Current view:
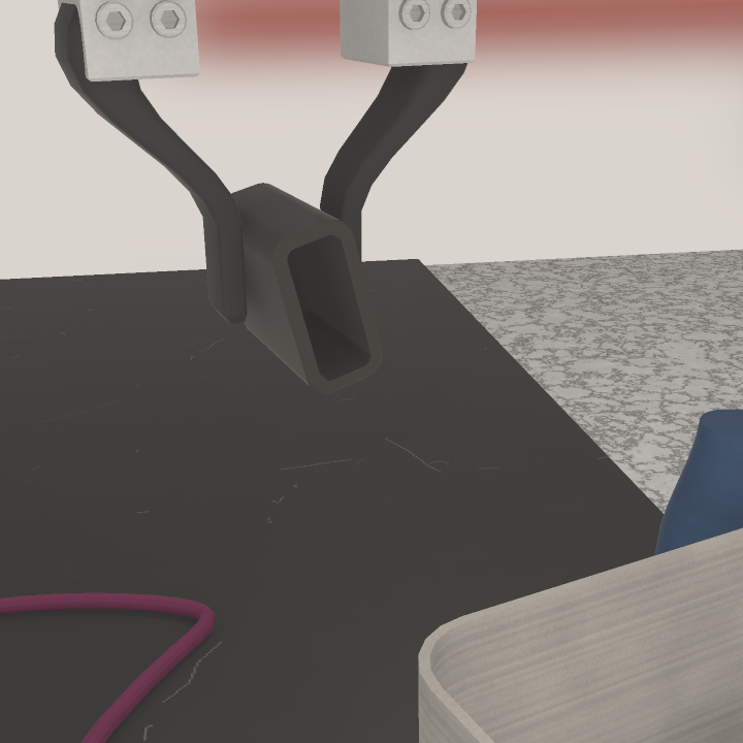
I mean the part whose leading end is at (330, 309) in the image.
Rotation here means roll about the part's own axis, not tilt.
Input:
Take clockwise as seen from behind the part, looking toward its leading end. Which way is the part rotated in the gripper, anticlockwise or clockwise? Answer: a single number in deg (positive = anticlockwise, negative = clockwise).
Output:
-14
